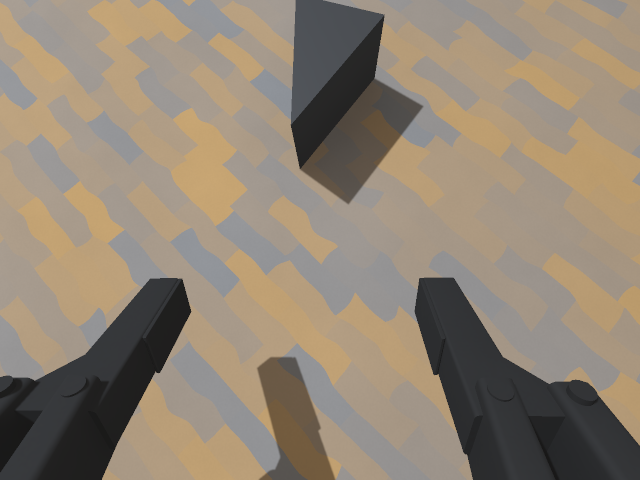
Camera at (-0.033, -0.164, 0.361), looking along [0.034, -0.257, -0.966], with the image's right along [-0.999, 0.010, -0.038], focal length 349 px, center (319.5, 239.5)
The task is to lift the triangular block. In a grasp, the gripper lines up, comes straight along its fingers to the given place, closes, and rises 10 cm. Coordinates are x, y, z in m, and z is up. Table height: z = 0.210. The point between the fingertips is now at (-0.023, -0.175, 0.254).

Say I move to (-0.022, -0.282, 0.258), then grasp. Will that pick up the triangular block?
No

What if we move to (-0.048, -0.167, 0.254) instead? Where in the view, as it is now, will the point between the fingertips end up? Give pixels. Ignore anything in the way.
(382, 320)

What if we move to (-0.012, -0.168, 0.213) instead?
(282, 321)
